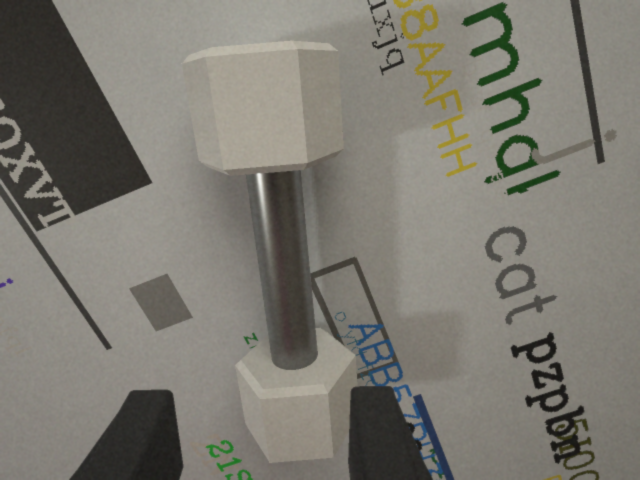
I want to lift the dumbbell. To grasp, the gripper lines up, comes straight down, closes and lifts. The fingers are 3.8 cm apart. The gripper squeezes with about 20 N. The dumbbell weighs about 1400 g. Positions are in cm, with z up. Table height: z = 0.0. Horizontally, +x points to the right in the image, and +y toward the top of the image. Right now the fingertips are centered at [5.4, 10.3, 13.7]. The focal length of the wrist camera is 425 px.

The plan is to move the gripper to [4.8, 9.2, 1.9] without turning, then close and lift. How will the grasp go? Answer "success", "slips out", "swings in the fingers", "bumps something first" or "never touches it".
success

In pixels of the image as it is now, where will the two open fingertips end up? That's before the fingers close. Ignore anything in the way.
[237, 263] and [314, 262]

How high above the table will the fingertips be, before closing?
1.9 cm

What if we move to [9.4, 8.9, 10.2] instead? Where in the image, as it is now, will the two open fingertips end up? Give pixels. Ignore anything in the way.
[344, 375] and [464, 373]

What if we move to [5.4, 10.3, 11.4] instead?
[203, 363] and [341, 361]

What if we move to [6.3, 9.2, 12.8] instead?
[231, 434] and [381, 431]

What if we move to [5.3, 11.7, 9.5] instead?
[209, 287] and [333, 286]
